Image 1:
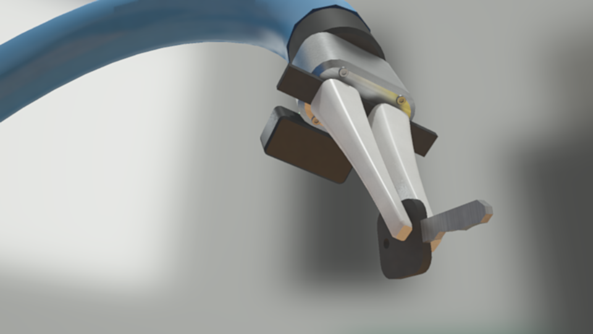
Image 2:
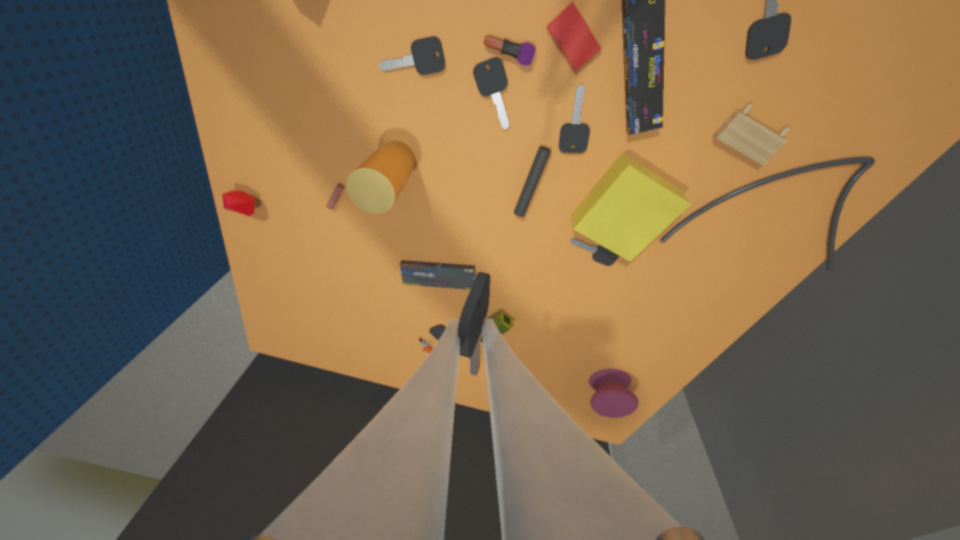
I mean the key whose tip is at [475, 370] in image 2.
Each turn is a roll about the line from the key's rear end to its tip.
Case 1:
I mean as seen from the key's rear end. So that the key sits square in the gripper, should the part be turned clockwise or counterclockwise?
counterclockwise

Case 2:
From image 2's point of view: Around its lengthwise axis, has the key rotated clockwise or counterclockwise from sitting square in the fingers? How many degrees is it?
clockwise, 18°

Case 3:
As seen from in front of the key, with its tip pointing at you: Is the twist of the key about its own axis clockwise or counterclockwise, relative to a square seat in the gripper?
counterclockwise
